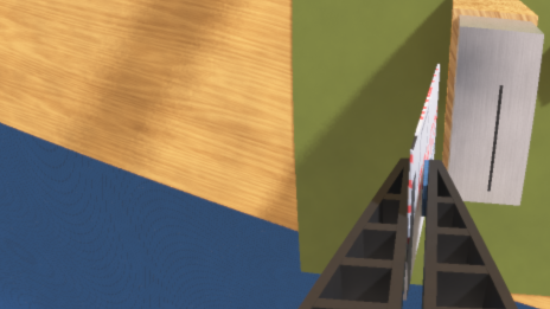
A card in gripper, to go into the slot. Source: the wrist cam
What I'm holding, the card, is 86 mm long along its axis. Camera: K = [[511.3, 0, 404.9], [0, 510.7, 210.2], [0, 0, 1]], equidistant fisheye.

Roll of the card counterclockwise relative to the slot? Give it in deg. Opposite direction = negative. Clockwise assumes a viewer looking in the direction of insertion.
0.0
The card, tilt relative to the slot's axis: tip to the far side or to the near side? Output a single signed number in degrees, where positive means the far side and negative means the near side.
-2.4
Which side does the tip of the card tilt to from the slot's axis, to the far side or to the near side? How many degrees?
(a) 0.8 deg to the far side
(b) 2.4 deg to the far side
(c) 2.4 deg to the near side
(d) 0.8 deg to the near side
c
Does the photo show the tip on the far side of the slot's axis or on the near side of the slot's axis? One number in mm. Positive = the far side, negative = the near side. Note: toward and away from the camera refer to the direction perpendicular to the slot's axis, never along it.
-15.2
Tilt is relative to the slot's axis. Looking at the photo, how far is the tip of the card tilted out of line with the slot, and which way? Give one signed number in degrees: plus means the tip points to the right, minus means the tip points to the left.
3.3°
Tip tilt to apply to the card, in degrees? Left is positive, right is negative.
+3.3°
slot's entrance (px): [495, 140]
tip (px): [435, 122]
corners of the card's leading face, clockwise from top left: [437, 67], [439, 67], [432, 173], [430, 173]
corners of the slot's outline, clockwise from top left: [499, 86], [503, 87], [490, 190], [487, 190]
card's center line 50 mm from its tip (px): [422, 175]
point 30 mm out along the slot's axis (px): [499, 166]
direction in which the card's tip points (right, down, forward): [0.14, -0.53, 0.84]
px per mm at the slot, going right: 2.1
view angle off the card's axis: 22.7 deg
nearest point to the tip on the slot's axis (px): [497, 151]
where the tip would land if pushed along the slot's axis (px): [436, 112]
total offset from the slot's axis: 30.9 mm
